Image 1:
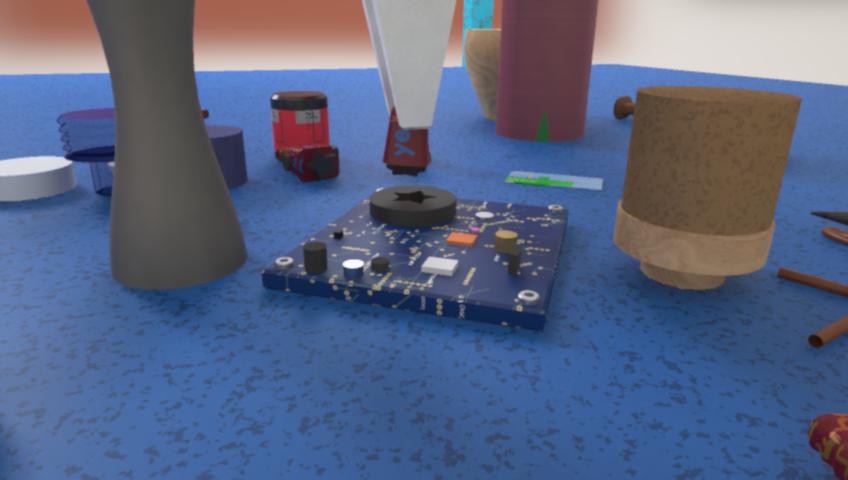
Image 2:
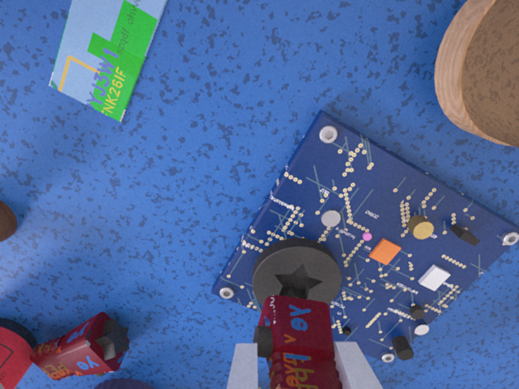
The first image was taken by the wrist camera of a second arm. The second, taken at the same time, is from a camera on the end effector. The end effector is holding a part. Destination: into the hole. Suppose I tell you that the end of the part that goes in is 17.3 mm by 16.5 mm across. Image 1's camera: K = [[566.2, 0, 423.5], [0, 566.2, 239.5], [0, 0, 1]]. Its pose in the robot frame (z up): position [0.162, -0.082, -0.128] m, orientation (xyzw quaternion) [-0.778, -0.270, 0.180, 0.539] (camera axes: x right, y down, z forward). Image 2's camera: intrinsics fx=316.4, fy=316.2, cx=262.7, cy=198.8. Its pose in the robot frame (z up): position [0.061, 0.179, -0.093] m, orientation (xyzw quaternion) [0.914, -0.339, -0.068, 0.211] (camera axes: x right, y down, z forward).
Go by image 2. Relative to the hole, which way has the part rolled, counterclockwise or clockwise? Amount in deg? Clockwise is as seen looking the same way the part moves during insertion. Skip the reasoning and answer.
16° counterclockwise
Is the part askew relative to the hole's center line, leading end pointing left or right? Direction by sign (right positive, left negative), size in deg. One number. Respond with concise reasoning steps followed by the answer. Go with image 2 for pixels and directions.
Leading end at [291, 307]
30 mm back along its center line: [304, 375]
If it were straight, that would be at [300, 379]
The difference has a component of 4.3 px right
At about 3.26 px/mm, that's 4.3 / 3.26 = 1.3 mm
Its rear end leans asin(1.3 / 30) = 2° that way, so its leading end points left
=> -2
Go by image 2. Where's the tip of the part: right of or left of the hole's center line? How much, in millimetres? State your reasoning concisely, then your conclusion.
Leading end at [291, 307], hole at [296, 284]
Gap along the axis ≈ 10.3 mm
Pushed straight in, it lands at [288, 289]
Its miss has a component of 8.9 px left
Scale that way ≈ 2.37 px/mm
Offset = 8.9 / 2.37 = 3.8 mm
=> 3.8 mm left
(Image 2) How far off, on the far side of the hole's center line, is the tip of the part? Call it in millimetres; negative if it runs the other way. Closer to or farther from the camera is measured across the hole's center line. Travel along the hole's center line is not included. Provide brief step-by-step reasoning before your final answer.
Image 2: leading end at [291, 307], hole at [296, 284]
Image 1: leading end at [405, 171], hole at [413, 196]
Let g be the gap along the axis, d the offset away from image 2's camera, and s the offset to the right in image 2
s ≈ -3.8 mm
In image 2 it looks 8.3 mm out along the axis: 0.66 g + 0.75 d + 0.02 s = 8.3
In image 1 it looks 10.7 mm out along the axis: 0.96 g - 0.1 d - 0.27 s = 10.7
Solving: g = 10.3 mm, d = 2.1 mm
=> 2.1
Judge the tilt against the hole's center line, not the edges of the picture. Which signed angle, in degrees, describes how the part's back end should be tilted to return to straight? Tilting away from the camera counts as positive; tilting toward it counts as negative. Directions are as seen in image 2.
+3°
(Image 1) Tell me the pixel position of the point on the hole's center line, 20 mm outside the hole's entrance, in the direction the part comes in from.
[413, 150]
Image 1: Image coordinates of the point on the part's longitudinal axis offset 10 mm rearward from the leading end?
[407, 148]
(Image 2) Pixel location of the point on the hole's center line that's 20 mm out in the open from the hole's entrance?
[303, 321]
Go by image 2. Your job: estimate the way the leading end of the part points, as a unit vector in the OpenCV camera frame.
[-0.05, -0.38, 0.92]
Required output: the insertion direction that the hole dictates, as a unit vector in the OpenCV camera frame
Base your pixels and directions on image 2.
[-0.02, -0.43, 0.90]
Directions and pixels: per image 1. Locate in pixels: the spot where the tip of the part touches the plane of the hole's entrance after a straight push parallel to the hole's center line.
[405, 194]
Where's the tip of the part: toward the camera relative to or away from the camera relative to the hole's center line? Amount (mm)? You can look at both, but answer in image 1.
2.9 mm away
